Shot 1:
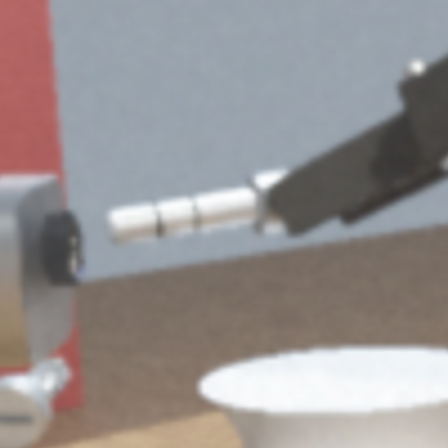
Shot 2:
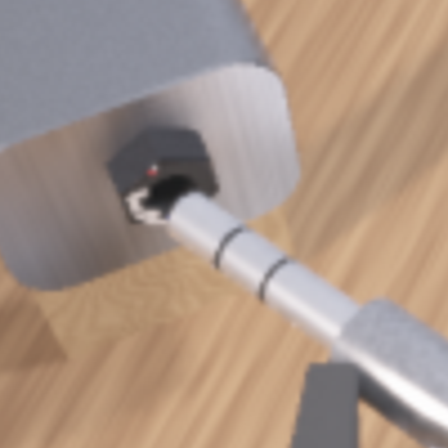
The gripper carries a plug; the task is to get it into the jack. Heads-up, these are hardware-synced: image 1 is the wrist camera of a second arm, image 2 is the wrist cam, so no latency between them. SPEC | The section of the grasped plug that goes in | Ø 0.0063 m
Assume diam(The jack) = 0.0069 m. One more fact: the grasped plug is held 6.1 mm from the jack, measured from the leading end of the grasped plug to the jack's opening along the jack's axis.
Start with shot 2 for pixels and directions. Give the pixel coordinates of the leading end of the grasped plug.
[182, 212]
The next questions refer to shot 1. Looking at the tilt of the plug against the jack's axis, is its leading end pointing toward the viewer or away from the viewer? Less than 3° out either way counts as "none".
Toward
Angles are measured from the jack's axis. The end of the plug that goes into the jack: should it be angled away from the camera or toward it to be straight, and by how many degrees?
Away from the camera, 25°
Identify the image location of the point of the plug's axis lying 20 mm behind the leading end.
[207, 213]
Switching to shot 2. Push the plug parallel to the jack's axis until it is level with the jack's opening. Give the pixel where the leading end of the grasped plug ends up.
[166, 176]
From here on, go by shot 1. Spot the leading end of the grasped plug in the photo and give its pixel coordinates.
[107, 229]
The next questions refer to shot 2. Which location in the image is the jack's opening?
[170, 193]
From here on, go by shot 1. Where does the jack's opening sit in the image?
[76, 248]
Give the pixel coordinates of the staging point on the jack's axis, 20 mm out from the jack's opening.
[181, 244]
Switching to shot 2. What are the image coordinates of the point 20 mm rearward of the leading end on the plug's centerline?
[299, 295]
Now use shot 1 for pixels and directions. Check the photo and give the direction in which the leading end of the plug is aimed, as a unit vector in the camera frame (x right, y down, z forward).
[-0.93, 0.20, -0.32]
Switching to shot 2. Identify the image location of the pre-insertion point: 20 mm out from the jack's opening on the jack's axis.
[223, 316]
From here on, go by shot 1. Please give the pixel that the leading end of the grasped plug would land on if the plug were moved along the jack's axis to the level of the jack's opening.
[75, 230]
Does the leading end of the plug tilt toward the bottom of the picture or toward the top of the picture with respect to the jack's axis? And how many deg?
6° down
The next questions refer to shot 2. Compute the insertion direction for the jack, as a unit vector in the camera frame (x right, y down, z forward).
[-0.39, -0.79, 0.47]
